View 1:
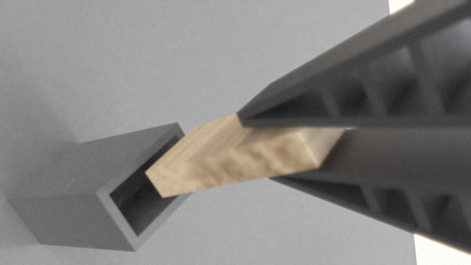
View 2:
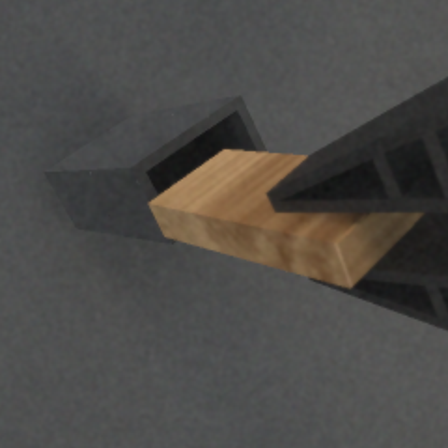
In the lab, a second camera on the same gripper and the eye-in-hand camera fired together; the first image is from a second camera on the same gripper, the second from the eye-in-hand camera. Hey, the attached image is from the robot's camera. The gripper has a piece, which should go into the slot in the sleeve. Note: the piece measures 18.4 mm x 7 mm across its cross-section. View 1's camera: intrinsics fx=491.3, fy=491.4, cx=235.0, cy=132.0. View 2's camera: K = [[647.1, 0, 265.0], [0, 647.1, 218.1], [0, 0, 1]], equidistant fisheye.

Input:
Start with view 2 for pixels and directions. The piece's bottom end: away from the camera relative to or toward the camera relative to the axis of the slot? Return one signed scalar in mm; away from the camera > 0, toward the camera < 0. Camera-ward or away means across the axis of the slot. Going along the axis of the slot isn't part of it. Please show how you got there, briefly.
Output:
View 2: tip at (194, 191), slot at (207, 166)
View 1: tip at (178, 160), slot at (157, 183)
Let g be the gap along the axis, d the offset away from view 2's camera, and s the offset downward in view 2
s ≈ 4.6 mm
In view 2 it looks -2.5 mm out along the axis: 0.55 g + 0.84 d - 0.03 s = -2.5
In view 1 it looks 5.1 mm out along the axis: 0.6 g - 0.8 d - 0.03 s = 5.1
Solving: g = 2.7 mm, d = -4.6 mm
Final answer: -4.6
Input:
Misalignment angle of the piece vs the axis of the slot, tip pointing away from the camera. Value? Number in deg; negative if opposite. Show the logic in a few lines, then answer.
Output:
If it were straight, the piece would be seen about 32° from end-on
It's seen about 35° from end-on
Its back end leans 35 - 32 = 3° away from the camera, so its tip points toward the camera
Final answer: -3
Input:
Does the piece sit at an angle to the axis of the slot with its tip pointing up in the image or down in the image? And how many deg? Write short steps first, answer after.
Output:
Tip at (194, 191)
30 mm back along its center line: (312, 211)
If it were straight, that would be at (307, 194)
The difference has a component of 17.4 px down in the image
At about 7.02 px/mm, that's 17.4 / 7.02 = 2.5 mm
Its back end leans asin(2.5 / 30) = 5° that way, so its tip points up in the image
Final answer: Up, 5 degrees
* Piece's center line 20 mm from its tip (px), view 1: (236, 145)
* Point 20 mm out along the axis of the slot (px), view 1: (218, 178)
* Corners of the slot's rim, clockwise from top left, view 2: (145, 171), (237, 109), (262, 162), (176, 227)
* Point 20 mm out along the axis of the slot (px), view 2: (275, 164)
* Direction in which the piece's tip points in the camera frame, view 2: [-0.65, -0.13, 0.75]
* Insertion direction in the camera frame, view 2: [-0.62, -0.05, 0.78]
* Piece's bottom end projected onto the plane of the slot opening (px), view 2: (186, 191)
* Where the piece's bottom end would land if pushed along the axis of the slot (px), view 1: (171, 161)
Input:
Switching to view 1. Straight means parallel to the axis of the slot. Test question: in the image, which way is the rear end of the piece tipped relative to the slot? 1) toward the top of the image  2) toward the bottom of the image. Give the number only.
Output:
1
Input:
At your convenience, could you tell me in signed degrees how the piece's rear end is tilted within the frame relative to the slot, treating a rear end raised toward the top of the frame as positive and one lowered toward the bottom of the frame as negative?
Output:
+5°
